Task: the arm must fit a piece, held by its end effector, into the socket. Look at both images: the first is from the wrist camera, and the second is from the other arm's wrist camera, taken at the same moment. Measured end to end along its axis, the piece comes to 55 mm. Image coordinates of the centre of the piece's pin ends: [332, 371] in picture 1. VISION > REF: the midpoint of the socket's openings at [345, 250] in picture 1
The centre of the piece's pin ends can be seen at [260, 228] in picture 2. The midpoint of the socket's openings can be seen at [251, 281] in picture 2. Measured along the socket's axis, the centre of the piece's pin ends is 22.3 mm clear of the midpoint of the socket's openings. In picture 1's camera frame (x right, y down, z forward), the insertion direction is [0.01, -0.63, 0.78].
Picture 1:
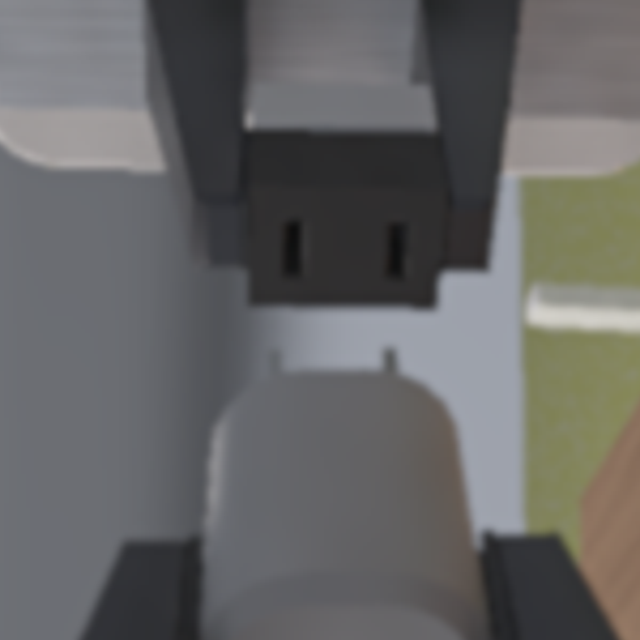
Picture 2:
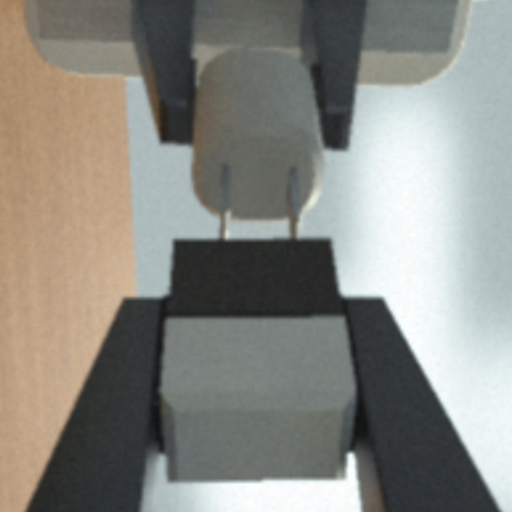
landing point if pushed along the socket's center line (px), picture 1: [328, 281]
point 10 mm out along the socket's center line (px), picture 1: [348, 287]
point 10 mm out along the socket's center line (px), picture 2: [250, 246]
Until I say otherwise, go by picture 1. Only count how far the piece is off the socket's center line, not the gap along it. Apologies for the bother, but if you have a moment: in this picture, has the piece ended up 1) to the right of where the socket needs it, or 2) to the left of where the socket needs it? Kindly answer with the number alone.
2
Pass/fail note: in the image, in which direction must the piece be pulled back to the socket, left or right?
Right
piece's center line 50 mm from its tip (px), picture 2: [254, 103]
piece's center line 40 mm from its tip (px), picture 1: [341, 585]
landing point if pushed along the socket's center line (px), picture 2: [264, 303]
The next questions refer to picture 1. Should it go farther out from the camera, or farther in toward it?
Farther in toward the camera, 4.0 mm.
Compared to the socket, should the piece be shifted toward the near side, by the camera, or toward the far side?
Toward the near side, 4.0 mm.
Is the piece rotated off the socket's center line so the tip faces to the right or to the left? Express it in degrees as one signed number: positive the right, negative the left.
0.1
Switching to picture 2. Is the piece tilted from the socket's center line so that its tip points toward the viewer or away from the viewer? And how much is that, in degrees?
away, 0.4°
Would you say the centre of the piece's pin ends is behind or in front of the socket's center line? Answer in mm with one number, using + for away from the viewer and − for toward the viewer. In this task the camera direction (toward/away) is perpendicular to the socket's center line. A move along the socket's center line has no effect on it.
4.3
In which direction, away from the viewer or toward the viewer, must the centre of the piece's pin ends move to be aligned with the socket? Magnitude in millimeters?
toward, 4.3 mm
